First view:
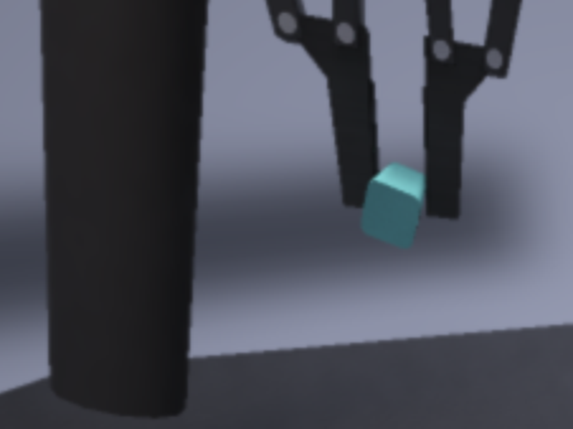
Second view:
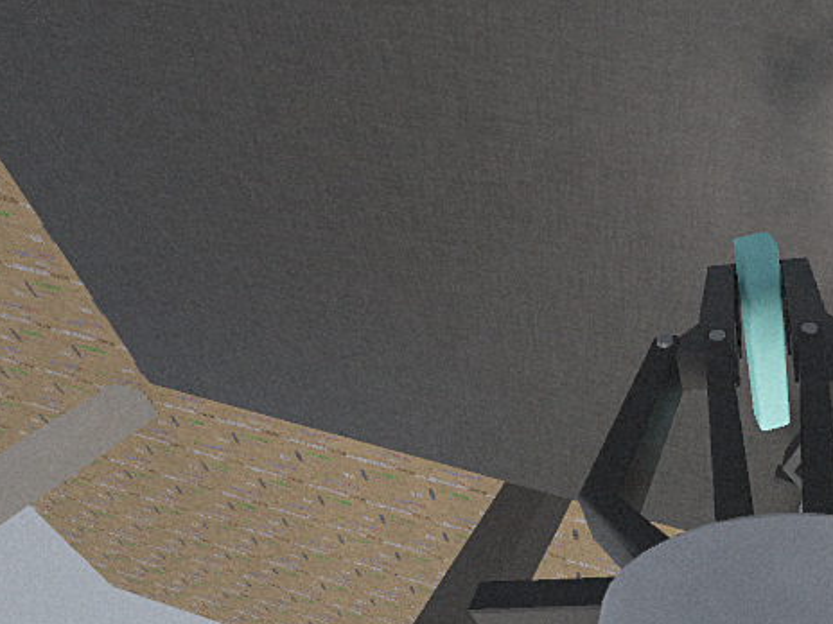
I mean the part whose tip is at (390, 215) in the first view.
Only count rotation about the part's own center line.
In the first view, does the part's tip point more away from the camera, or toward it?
toward
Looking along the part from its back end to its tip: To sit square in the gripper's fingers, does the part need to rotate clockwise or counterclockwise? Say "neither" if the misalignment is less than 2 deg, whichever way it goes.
clockwise
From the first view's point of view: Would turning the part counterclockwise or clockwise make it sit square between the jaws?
counterclockwise
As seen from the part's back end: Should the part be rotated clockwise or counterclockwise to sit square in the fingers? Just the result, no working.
clockwise
